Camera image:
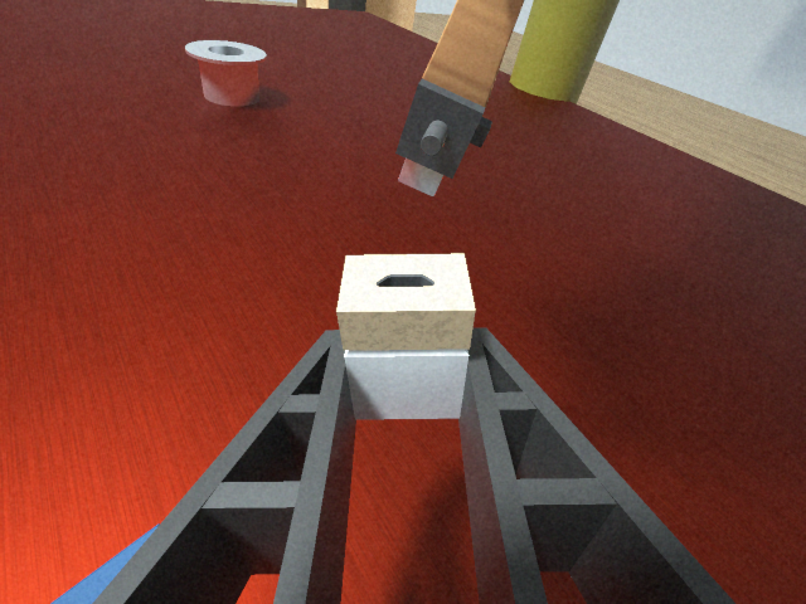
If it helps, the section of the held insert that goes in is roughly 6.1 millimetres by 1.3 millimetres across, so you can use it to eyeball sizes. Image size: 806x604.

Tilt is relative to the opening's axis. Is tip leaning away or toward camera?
away

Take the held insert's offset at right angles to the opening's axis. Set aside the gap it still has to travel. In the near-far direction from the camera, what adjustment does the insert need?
Move it nearer the camera.

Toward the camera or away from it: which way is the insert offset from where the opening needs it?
Away

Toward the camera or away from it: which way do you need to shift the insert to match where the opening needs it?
Toward

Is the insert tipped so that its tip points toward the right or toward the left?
Its tip points toward the left.

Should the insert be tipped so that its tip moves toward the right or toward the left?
Its tip should move toward the right.

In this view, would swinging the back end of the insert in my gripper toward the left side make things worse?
No

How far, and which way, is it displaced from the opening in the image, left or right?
2 mm right

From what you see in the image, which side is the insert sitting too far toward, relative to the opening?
The right

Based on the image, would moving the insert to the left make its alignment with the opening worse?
No

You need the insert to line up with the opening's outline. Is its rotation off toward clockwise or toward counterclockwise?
It's off toward clockwise.

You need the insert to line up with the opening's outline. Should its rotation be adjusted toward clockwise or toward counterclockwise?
It should be adjusted toward counterclockwise.

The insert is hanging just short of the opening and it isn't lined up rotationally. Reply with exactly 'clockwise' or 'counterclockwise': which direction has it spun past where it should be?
clockwise
